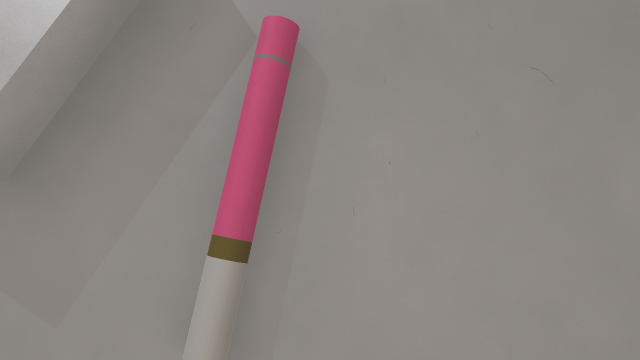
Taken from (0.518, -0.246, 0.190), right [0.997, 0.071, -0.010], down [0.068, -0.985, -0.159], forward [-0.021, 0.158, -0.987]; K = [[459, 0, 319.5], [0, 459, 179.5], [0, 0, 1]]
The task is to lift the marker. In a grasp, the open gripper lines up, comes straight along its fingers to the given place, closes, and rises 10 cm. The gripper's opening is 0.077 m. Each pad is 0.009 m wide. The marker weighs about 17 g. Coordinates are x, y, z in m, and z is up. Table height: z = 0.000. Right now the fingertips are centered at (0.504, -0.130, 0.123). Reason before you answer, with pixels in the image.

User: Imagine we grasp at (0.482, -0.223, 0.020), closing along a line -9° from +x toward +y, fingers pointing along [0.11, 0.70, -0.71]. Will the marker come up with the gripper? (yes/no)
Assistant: Open fingertips: (135, 165) and (333, 209)
Their height above the table: 0.020 m
Way in: clear.
Between the pads: nothing. They close 0.001 m short of it.
Answer: no
